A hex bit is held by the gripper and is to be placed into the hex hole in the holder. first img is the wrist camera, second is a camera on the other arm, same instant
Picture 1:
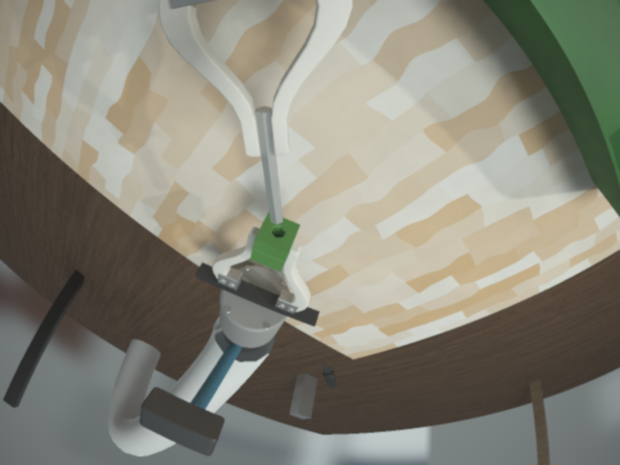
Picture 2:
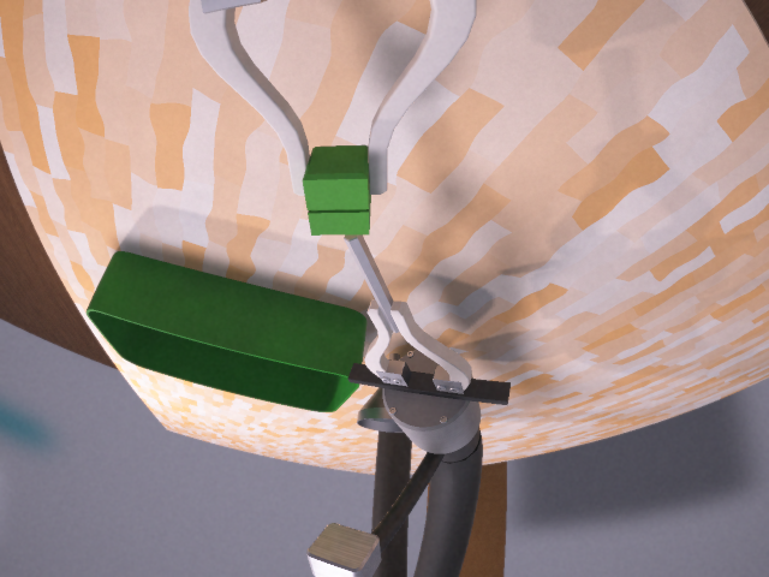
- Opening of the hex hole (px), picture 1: (278, 231)
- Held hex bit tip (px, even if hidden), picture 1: (277, 220)
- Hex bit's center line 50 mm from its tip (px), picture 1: (266, 140)
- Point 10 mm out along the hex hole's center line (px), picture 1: (282, 221)
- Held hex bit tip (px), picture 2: (351, 234)
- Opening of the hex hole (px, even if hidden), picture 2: (342, 215)
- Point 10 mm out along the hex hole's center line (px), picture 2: (344, 236)
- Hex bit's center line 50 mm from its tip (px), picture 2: (389, 310)
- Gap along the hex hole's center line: 9.0 mm
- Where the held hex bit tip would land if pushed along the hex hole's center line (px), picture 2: (350, 215)
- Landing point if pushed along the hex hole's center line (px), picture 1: (273, 229)
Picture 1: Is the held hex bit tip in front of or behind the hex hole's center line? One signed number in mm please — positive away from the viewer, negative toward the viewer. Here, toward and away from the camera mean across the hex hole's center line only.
+0.3
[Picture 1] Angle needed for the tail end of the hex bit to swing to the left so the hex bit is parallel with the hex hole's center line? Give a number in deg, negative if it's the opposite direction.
-17
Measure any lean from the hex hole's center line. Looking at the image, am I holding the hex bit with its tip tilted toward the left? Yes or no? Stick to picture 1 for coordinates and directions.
No
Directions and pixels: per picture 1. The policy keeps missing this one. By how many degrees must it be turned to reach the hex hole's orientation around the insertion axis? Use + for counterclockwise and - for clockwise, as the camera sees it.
-18°
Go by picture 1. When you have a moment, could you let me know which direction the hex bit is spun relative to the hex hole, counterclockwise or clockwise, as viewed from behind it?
Counterclockwise
